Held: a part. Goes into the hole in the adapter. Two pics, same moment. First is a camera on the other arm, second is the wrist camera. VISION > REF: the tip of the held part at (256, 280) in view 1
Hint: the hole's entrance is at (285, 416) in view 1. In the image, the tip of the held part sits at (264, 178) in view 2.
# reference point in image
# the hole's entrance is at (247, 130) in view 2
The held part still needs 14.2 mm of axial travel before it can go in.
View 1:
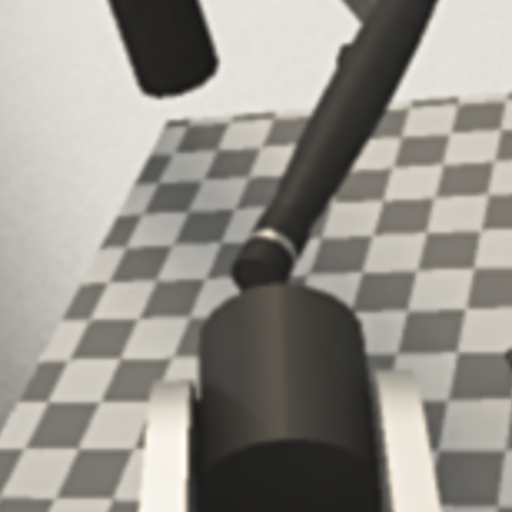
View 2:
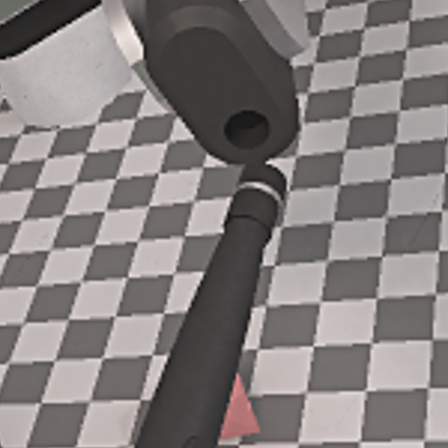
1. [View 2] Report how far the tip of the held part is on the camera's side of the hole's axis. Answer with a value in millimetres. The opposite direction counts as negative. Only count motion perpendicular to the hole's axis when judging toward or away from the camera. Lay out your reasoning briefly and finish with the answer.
View 2: tip at (264, 178), hole at (247, 130)
View 1: tip at (256, 280), hole at (285, 416)
Let g be the gap along the axis, d the offset away from view 2's camera, and s the offset to the right in view 2
s ≈ 1.3 mm
In view 2 it looks 5.4 mm out along the axis: 0.52 g + 0.86 d - 0.01 s = 5.4
In view 1 it looks 11.9 mm out along the axis: 0.77 g - 0.57 d - 0.27 s = 11.9
Solving: g = 14.2 mm, d = -2.3 mm
Answer: +2.3

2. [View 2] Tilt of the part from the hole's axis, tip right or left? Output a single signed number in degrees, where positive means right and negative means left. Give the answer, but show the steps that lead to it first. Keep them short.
Tip at (264, 178)
30 mm back along its center line: (189, 404)
If it were straight, that would be at (286, 360)
The difference has a component of 102.9 px left
At about 10.9 px/mm, that's 102.9 / 10.9 = 9.4 mm
Its back end leans asin(9.4 / 30) = 18° that way, so its tip points right
Answer: +18

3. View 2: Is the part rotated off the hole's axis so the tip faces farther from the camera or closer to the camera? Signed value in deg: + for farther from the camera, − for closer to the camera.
-13

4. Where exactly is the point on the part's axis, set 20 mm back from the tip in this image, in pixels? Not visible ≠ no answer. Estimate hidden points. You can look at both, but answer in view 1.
(326, 152)

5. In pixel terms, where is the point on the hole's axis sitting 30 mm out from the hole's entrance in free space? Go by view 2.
(263, 283)

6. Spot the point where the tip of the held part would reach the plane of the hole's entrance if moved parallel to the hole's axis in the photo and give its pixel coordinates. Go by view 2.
(256, 113)

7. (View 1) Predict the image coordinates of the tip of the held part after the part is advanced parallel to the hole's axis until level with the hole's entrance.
(259, 406)

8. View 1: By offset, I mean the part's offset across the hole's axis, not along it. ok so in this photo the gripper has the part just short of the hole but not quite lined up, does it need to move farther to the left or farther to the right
farther to the right
